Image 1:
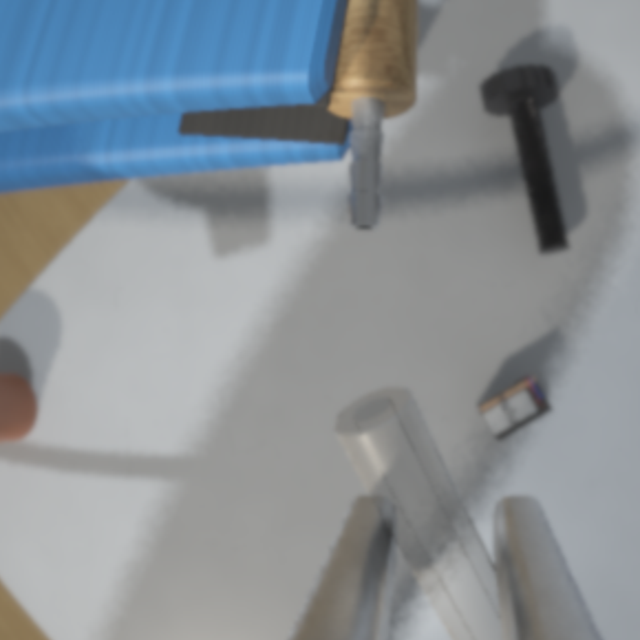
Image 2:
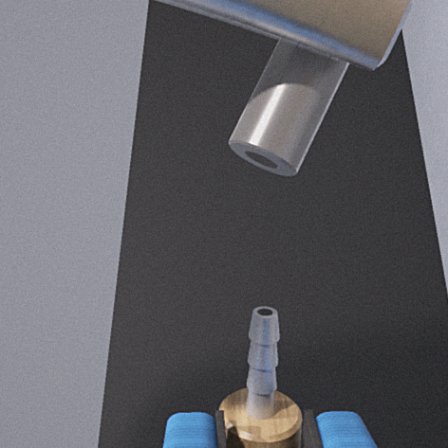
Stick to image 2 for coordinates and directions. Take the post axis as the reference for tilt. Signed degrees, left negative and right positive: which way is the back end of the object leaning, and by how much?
+23°
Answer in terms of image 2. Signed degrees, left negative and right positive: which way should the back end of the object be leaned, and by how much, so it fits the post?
-23°
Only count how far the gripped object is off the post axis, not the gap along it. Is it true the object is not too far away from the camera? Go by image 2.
No
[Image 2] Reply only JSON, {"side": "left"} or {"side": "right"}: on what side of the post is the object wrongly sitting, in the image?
{"side": "left"}
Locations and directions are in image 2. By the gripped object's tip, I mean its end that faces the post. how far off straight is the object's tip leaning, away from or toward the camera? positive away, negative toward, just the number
-27°
